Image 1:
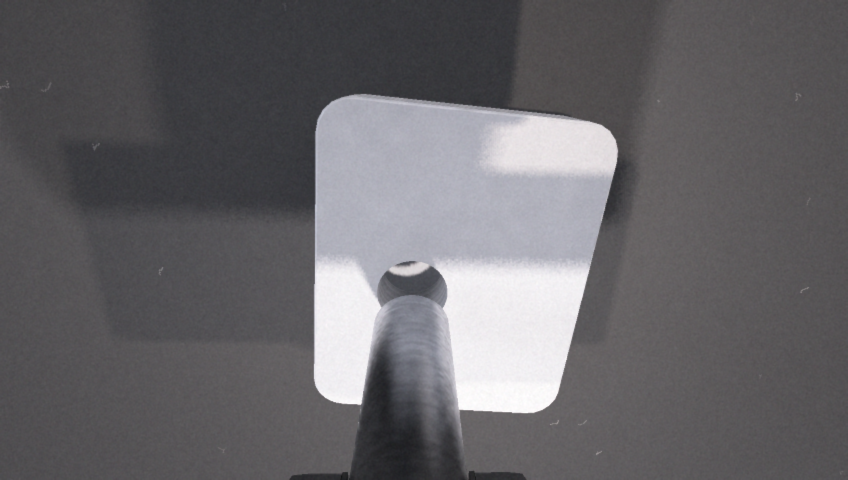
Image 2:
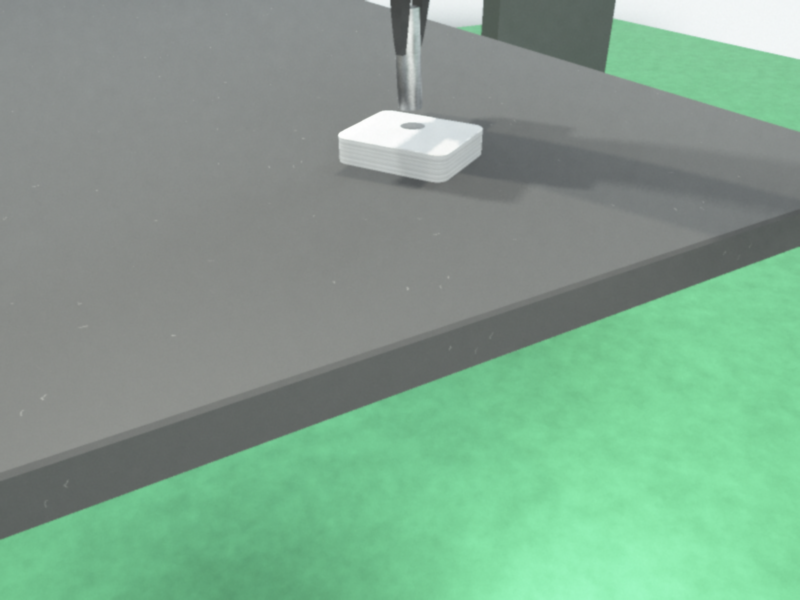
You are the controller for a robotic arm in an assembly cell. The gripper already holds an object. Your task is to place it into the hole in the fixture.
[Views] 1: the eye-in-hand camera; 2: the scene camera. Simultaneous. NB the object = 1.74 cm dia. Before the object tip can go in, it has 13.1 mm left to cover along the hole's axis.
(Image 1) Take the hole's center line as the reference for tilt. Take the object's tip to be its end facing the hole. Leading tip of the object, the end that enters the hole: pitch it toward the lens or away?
Away

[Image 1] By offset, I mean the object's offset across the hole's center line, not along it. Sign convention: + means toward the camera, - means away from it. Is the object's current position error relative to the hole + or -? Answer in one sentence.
The error is -.

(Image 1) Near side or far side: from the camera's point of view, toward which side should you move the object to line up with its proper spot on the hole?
Near side

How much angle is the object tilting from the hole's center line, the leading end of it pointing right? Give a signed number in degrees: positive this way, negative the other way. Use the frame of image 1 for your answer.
0
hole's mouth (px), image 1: [412, 293]
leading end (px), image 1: [411, 327]
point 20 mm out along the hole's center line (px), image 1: [411, 338]
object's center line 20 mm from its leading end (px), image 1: [410, 392]
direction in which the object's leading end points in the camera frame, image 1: [-0.04, -0.39, 0.92]
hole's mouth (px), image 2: [412, 125]
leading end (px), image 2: [410, 107]
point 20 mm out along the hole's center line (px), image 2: [412, 98]
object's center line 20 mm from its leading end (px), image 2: [409, 78]
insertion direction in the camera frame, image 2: [0.00, 0.84, 0.54]
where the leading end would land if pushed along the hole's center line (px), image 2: [410, 125]
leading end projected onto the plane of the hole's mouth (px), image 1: [412, 299]

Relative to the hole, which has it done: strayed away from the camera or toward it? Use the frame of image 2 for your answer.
away

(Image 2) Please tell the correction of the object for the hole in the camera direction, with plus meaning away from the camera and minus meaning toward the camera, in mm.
-1 mm
